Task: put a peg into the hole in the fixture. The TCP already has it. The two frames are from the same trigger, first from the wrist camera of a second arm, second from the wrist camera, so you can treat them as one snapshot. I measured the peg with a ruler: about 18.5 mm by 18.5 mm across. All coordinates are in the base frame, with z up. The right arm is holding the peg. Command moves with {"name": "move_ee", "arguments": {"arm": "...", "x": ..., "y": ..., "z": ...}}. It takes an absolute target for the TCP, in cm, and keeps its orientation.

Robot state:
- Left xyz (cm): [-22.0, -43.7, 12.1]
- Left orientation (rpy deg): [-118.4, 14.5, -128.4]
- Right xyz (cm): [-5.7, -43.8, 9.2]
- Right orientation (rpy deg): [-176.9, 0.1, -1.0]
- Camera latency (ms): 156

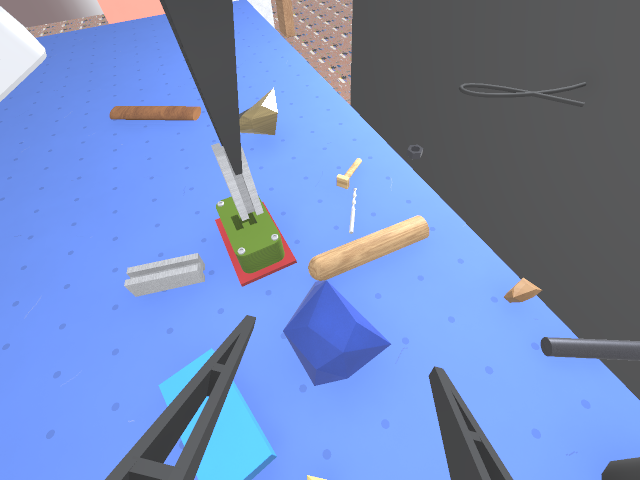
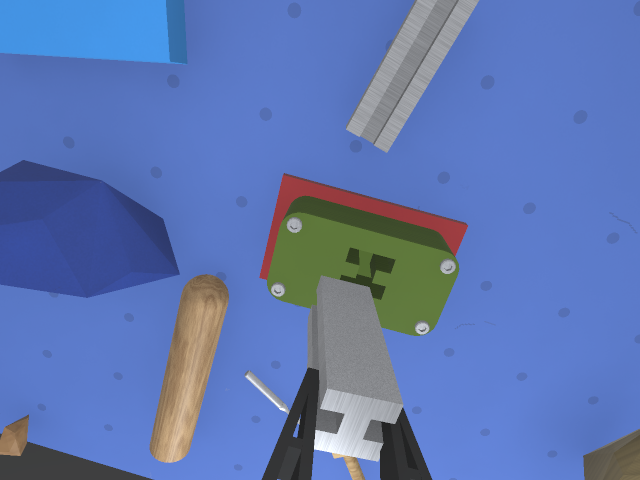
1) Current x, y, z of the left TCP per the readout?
[-22.0, -43.7, 12.1]
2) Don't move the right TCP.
{"name": "move_ee", "arguments": {"arm": "right", "x": -5.7, "y": -43.8, "z": 9.2}}
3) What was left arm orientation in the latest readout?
[-118.4, 14.5, -128.4]
